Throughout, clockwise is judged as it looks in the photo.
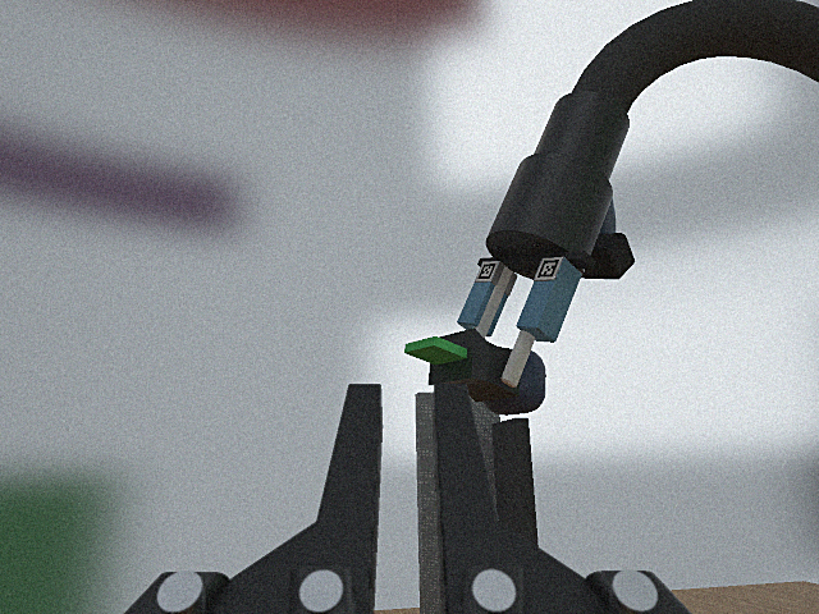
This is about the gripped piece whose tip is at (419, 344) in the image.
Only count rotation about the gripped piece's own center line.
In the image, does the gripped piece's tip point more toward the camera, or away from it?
toward
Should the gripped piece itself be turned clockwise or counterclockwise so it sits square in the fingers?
clockwise
